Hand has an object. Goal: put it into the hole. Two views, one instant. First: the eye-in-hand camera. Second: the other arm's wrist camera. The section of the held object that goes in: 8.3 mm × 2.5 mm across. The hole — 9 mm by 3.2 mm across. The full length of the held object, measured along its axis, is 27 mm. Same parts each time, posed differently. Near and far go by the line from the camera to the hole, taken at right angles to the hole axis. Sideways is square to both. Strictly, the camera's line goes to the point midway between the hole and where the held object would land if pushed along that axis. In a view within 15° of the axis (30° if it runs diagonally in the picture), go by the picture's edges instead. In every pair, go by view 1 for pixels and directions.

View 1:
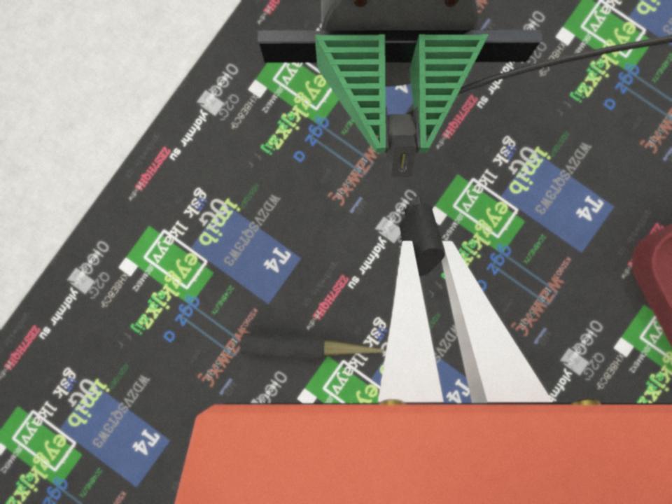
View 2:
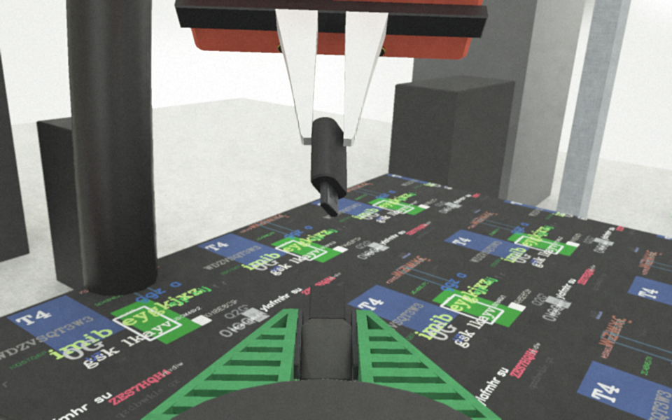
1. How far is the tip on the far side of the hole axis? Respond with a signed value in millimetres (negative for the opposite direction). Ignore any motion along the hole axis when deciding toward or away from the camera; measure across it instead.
0
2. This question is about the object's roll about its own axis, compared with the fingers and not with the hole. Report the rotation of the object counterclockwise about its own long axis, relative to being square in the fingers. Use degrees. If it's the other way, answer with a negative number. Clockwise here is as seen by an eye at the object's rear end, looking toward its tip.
-25
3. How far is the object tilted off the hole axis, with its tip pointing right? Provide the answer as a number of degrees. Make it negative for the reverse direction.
-1
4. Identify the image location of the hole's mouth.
(403, 162)

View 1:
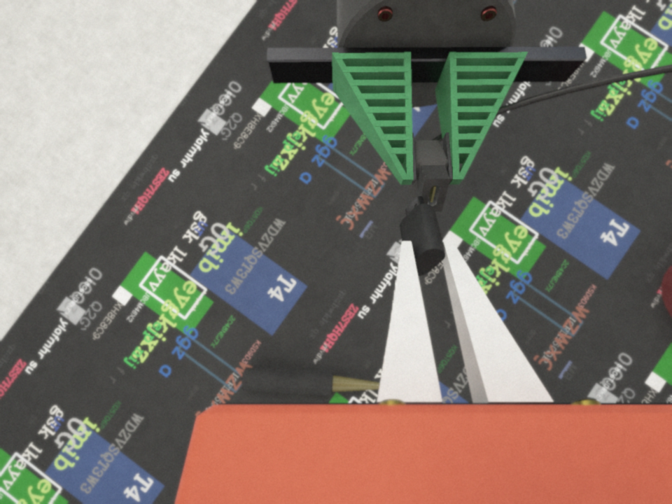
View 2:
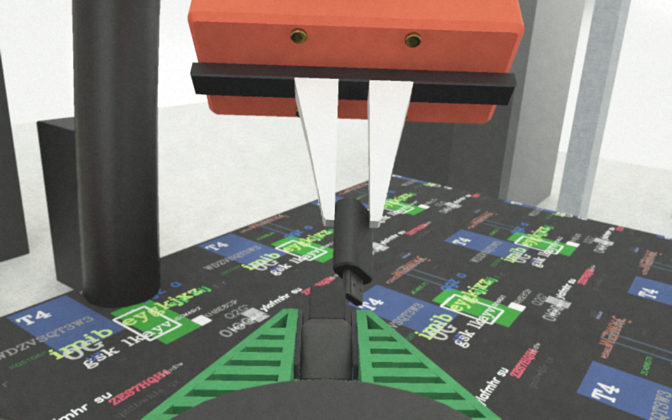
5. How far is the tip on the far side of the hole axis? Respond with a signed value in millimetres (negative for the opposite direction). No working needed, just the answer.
1
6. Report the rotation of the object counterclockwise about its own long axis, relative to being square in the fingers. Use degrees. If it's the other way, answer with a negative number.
-30
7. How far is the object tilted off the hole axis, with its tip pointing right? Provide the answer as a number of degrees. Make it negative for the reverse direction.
1
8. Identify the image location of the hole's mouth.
(433, 196)

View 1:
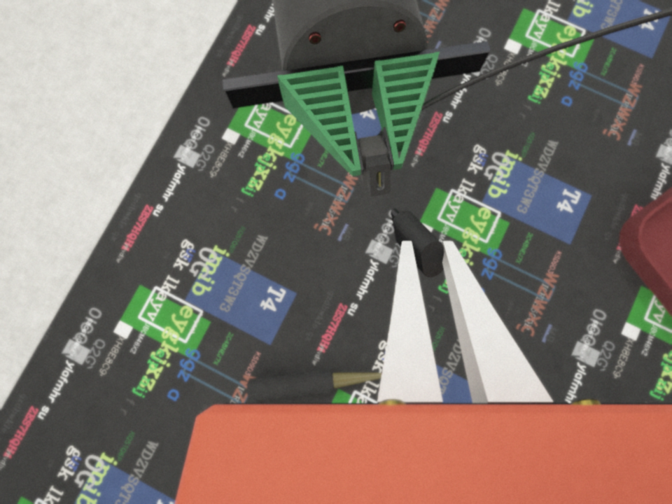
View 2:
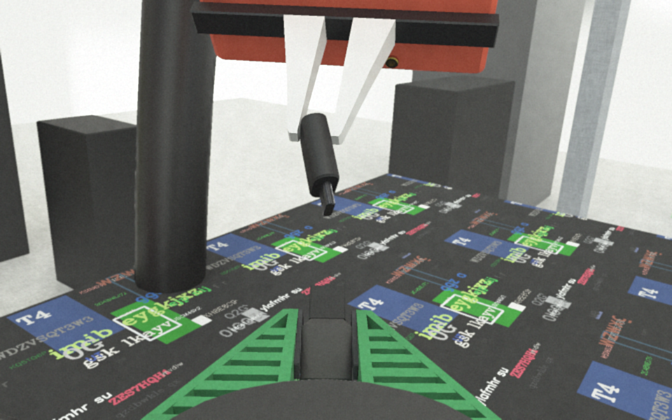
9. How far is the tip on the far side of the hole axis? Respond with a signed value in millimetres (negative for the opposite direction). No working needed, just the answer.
0
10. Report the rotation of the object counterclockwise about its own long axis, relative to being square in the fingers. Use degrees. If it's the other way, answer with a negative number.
14
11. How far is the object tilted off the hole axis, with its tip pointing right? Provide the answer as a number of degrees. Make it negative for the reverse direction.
-13
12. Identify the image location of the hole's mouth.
(380, 180)
